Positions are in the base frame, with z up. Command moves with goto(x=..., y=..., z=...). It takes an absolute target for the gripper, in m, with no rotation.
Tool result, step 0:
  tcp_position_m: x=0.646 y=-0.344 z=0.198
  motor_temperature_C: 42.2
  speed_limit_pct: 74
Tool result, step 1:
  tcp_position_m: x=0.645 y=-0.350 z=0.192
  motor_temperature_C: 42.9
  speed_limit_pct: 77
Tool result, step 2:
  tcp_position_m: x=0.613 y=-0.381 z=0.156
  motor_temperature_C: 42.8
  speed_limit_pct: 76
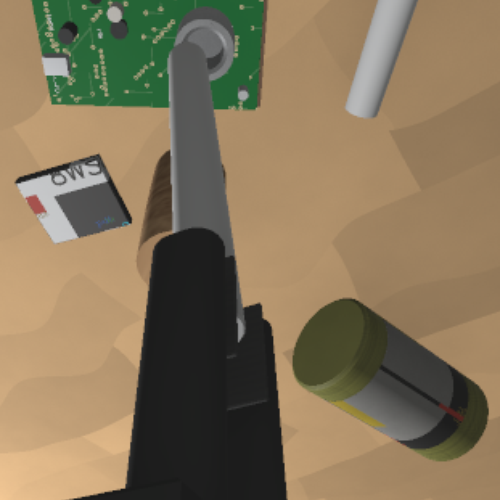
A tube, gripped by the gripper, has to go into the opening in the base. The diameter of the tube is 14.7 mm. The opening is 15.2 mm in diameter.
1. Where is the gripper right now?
x=0.613 y=-0.381 z=0.156
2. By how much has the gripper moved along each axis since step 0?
x=-0.033 y=-0.037 z=-0.042
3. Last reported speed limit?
76%
